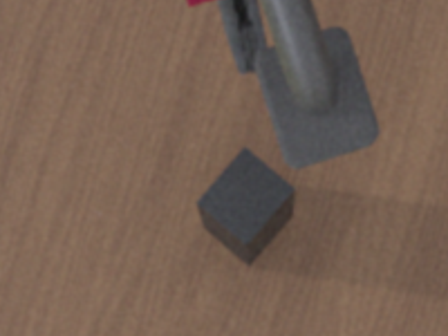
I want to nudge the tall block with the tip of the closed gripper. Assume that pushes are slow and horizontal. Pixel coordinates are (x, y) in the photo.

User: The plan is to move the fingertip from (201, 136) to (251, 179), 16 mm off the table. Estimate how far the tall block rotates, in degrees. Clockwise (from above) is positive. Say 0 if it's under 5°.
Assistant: 31
